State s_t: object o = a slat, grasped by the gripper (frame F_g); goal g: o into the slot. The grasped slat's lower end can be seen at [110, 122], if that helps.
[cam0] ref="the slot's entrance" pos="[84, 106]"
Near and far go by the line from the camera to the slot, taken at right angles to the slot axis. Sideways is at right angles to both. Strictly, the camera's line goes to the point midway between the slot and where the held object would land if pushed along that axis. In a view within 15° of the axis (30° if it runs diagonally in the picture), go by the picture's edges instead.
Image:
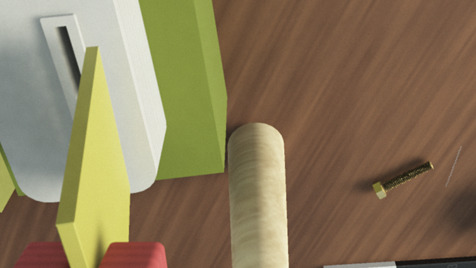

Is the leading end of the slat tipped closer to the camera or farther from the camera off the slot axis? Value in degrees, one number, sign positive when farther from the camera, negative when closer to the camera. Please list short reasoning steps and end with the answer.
Leading end at [110, 122]
30 mm back along its center line: [103, 203]
If it were straight, that would be at [82, 197]
The difference has a component of 1.0 px farther from the camera
At about 3.58 px/mm, that's 1.0 / 3.58 = 0.3 mm
Its back end leans asin(0.3 / 30) = 1° that way, so its leading end points closer to the camera
So: -1

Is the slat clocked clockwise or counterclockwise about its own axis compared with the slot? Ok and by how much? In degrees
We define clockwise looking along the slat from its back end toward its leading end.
4° clockwise

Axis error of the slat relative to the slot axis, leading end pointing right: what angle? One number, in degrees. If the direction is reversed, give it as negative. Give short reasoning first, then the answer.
Leading end at [110, 122]
30 mm back along its center line: [103, 203]
If it were straight, that would be at [82, 197]
The difference has a component of 21.6 px right
At about 4.78 px/mm, that's 21.6 / 4.78 = 4.5 mm
Its back end leans asin(4.5 / 30) = 9° that way, so its leading end points left
So: -9

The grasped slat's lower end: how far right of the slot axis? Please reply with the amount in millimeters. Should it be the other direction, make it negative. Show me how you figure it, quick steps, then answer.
Leading end at [110, 122], slot at [84, 106]
Gap along the axis ≈ 4.8 mm
Pushed straight in, it lands at [113, 113]
Its miss has a component of 29.2 px right
Scale that way ≈ 3.95 px/mm
Offset = 29.2 / 3.95 = 7.4 mm
So: 7.4
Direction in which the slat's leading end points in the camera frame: [-0.23, -0.56, 0.80]
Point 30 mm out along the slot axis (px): [52, 176]
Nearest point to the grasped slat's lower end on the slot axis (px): [80, 116]
